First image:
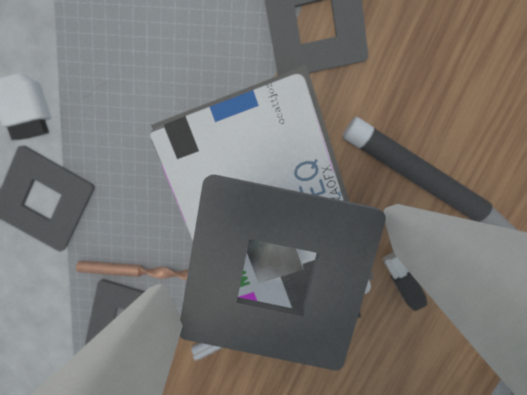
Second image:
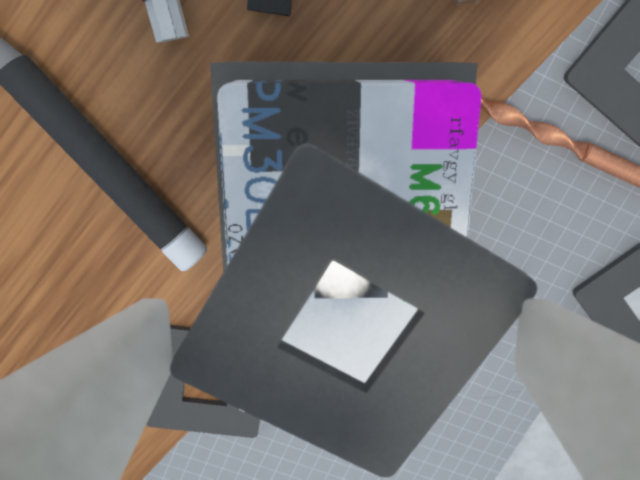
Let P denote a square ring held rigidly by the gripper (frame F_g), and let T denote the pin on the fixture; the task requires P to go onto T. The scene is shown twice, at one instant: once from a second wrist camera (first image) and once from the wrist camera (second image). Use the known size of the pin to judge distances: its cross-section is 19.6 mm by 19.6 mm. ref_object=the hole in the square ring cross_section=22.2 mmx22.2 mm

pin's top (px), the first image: (272, 255)
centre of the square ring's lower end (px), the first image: (276, 273)
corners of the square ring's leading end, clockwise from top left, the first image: (206, 172), (384, 208), (339, 364), (180, 331)
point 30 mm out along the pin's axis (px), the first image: (270, 287)
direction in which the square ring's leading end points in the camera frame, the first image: [0.04, -0.22, 0.98]
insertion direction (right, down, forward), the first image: [0.05, -0.21, 0.98]
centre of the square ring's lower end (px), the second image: (349, 321)
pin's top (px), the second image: (351, 263)
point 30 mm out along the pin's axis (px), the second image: (364, 316)
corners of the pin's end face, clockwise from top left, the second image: (314, 228), (391, 227), (387, 297), (314, 298)
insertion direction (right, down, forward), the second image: [-0.03, -0.32, 0.95]
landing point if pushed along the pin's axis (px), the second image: (340, 273)
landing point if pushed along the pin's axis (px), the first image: (277, 247)

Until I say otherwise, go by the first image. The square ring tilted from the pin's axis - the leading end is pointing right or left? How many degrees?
0°

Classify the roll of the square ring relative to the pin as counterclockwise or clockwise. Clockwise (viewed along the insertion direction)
clockwise

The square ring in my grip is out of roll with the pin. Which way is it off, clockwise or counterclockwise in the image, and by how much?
Clockwise, by 31°.

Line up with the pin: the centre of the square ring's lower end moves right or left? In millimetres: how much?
left, 1.7 mm

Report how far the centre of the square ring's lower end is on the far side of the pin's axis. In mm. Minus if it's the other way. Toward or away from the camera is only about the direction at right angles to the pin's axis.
-3.5

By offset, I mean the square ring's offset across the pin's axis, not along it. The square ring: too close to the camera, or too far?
Too close

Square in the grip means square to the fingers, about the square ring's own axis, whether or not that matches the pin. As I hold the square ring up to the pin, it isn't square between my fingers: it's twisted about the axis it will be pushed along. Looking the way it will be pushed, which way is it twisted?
Clockwise

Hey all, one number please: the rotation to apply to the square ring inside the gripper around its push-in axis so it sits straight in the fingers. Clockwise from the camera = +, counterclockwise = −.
-31°
